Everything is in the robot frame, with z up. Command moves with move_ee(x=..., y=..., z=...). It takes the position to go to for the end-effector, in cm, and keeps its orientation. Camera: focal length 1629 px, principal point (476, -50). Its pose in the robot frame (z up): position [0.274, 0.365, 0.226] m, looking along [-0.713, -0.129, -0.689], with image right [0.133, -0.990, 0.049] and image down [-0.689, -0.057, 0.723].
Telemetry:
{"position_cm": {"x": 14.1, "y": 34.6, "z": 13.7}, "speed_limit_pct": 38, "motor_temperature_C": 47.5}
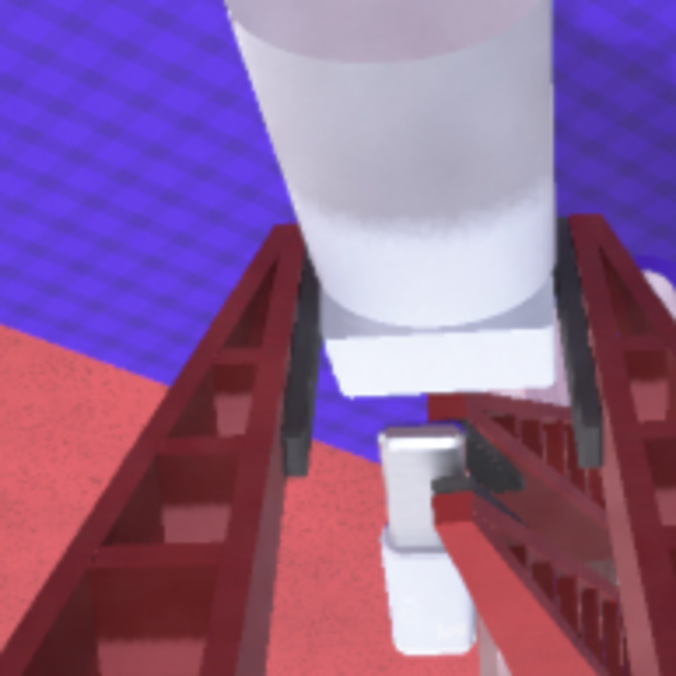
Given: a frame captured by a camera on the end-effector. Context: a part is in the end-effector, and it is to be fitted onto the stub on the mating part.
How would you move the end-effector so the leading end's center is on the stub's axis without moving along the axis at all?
move_ee(x=14.0, y=34.9, z=13.8)
